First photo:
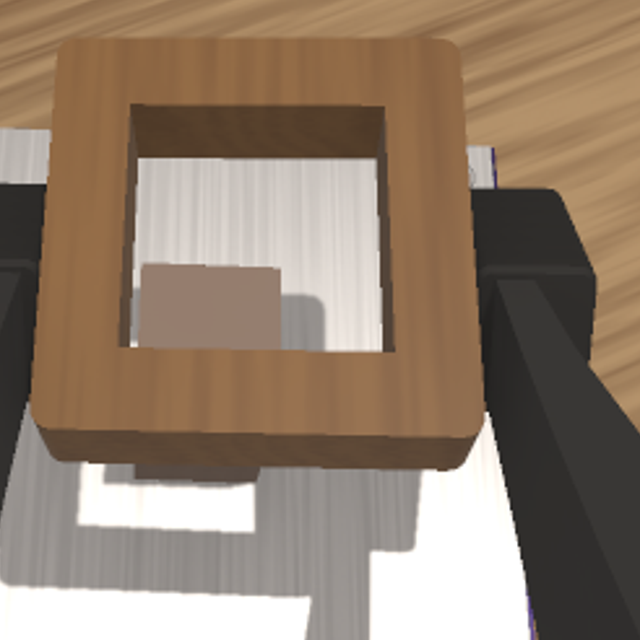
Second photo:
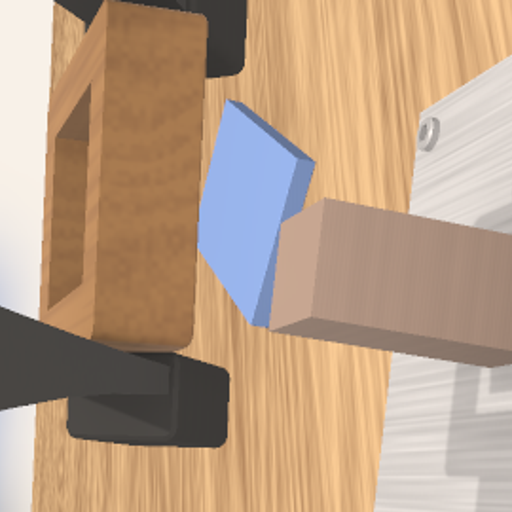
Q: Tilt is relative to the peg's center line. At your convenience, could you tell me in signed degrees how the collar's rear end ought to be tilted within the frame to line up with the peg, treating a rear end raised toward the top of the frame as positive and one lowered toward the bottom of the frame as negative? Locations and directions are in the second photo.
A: +4°

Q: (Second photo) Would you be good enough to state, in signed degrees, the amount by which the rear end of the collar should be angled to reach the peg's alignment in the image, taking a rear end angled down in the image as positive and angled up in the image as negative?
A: -4°

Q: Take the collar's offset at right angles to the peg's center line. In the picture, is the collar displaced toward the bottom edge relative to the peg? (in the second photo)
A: No

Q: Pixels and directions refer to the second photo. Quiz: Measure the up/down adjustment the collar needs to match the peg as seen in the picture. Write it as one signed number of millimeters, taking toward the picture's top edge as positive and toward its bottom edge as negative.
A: -3 mm
